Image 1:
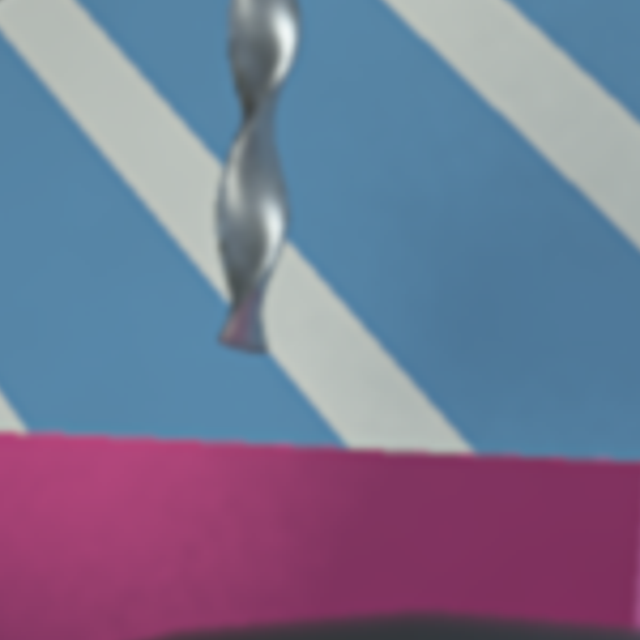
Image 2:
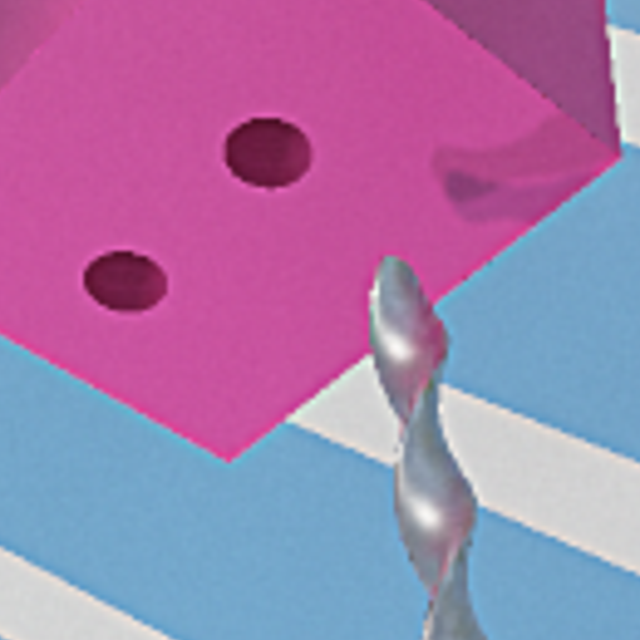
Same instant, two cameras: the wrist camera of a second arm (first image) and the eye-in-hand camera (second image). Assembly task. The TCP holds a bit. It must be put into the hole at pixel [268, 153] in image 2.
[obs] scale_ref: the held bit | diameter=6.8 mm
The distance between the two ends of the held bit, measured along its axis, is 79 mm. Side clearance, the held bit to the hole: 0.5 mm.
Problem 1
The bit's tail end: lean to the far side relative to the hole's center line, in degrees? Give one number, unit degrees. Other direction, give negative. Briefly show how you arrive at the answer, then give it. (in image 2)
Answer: If it were straight, the bit would be seen about 45° from end-on
It's seen about 49° from end-on
Its tail end leans 49 - 45 = 4° to the far side, so its leading end points to the near side
Final answer: 4

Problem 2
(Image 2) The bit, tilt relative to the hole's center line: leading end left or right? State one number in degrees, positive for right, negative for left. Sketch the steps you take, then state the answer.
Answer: Leading end at [400, 280]
30 mm back along its center line: [446, 569]
If it were straight, that would be at [408, 557]
The difference has a component of 38.2 px right
At about 12.57 px/mm, that's 38.2 / 12.57 = 3.0 mm
Its tail end leans asin(3.0 / 30) = 6° that way, so its leading end points left
Final answer: -6

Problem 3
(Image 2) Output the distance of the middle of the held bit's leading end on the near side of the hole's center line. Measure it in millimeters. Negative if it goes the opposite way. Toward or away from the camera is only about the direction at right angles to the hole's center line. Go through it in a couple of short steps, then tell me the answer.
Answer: Image 2: leading end at [400, 280], hole at [268, 153]
Image 1: leading end at [244, 347], hole at [245, 452]
Let g be the gap along the axis, d the offset away from image 2's camera, and s the offset to the right in image 2
s ≈ 11.3 mm
In image 2 it looks 9.9 mm out along the axis: 0.66 g + 0.75 d - 0.03 s = 9.9
In image 1 it looks 9.4 mm out along the axis: 1.0 g - 0.02 d - 0.03 s = 9.4
Solving: g = 9.8 mm, d = 5.0 mm
Final answer: -5.0
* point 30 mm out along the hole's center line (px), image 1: [265, 85]
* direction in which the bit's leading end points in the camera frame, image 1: [-0.06, 1.00, 0.00]
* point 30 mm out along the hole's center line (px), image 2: [264, 419]
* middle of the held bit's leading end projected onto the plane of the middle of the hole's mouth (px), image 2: [397, 199]
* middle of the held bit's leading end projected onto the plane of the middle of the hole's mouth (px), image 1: [237, 456]

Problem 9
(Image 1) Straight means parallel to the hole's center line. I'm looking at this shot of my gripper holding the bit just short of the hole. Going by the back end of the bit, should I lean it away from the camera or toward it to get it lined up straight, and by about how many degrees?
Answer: Toward the camera, 7°

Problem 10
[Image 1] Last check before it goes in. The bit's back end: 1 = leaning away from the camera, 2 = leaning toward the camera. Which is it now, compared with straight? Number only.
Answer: 1
